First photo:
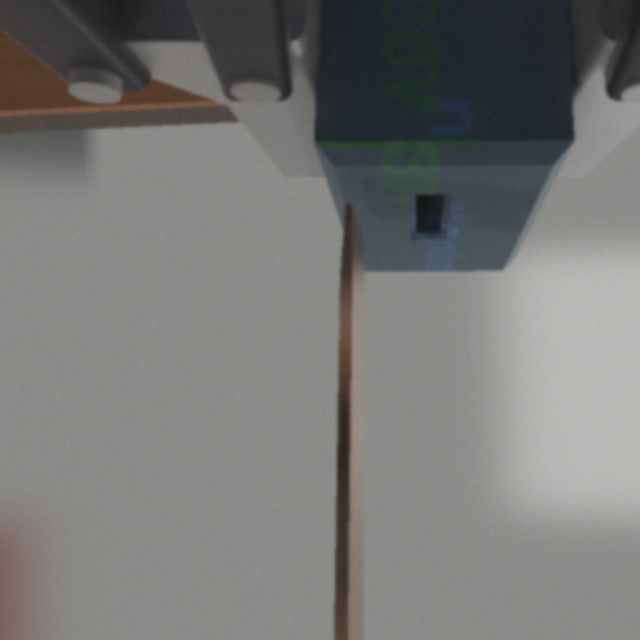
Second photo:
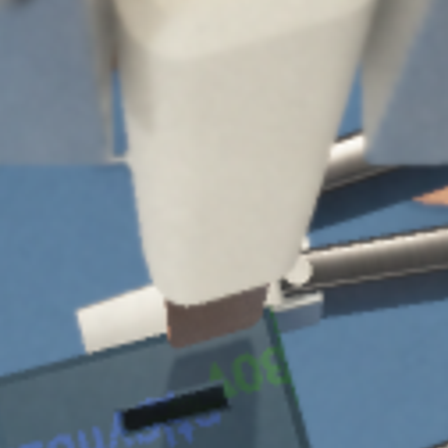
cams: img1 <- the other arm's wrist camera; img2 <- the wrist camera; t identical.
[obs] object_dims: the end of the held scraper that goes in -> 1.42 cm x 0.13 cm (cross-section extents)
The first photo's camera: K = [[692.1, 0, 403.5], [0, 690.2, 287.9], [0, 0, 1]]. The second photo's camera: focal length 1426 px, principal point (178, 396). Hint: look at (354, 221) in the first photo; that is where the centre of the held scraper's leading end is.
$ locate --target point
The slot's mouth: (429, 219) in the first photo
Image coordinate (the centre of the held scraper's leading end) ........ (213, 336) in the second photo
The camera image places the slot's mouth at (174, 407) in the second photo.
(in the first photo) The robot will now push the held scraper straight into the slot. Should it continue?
No. Shift the held scraper 8.9 mm right and 8.1 mm away from the camera. Then guide it straight in.
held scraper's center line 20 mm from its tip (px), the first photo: (352, 398)
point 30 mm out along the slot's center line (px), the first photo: (431, 463)
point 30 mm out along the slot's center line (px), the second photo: (174, 374)
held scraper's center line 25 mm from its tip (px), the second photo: (216, 301)
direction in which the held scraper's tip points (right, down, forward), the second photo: [0.01, 0.14, 0.99]
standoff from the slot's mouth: 3.1 mm
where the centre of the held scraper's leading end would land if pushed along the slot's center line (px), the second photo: (213, 340)
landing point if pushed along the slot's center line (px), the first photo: (355, 195)
